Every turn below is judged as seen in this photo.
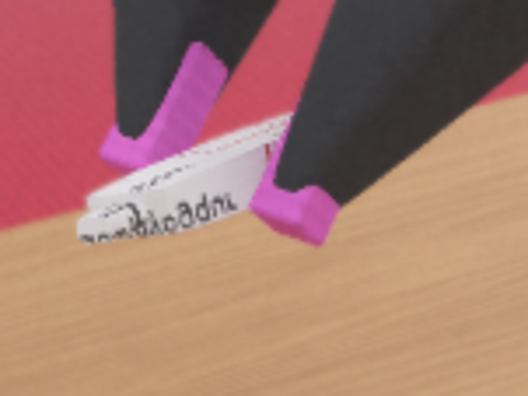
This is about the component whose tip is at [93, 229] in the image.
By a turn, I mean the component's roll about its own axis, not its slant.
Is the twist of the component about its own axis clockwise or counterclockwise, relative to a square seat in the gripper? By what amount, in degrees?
22 degrees counterclockwise

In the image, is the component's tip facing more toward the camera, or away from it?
Toward

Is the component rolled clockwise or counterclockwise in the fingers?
Counterclockwise
